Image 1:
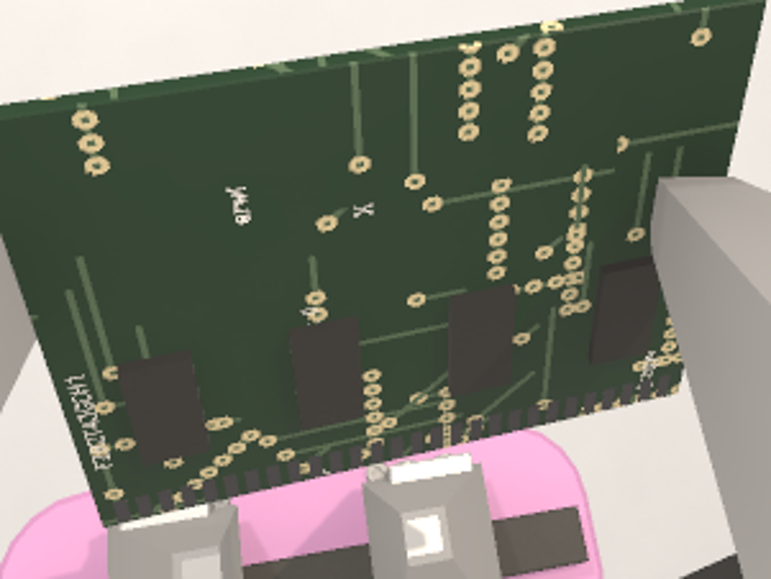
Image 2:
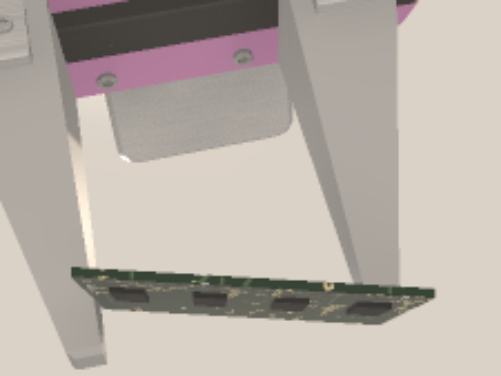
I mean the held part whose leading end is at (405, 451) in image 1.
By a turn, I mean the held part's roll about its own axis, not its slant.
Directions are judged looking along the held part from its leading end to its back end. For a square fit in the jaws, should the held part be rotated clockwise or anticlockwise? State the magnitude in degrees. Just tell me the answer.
14° anticlockwise
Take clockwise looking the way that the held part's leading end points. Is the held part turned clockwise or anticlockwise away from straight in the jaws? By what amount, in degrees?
14° anticlockwise
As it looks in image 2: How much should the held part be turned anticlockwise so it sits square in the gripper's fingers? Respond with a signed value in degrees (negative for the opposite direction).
14
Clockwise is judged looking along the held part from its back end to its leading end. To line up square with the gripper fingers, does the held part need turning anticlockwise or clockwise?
clockwise
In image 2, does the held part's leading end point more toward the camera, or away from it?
toward
